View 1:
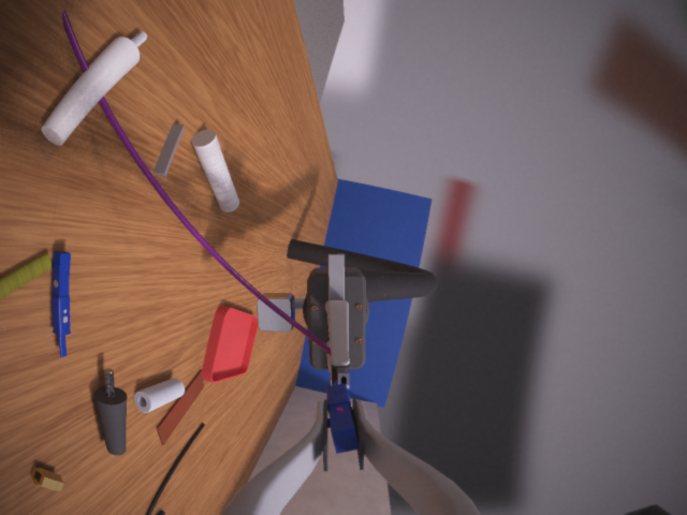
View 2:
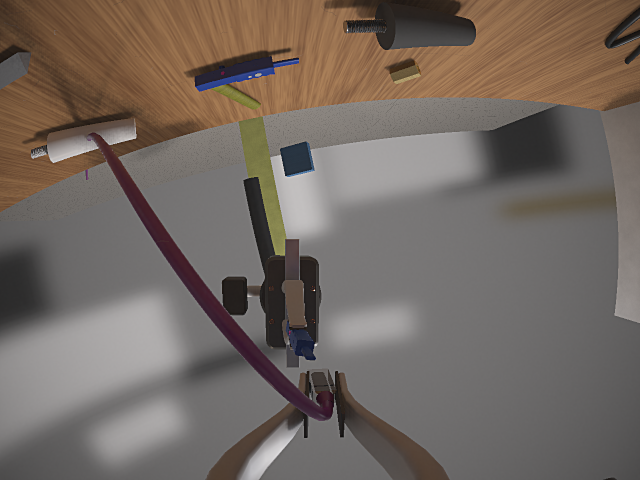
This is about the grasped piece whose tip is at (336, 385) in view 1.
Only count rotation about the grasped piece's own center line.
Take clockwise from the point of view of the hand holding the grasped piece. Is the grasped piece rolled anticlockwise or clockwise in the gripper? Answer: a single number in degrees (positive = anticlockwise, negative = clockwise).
11
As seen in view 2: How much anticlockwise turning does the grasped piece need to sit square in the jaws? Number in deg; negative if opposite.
11
